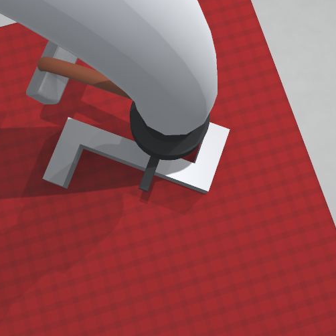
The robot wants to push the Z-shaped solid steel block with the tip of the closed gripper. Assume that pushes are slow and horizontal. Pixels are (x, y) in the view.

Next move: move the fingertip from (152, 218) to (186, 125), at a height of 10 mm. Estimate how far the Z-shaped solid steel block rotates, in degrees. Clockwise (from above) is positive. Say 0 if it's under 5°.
-38
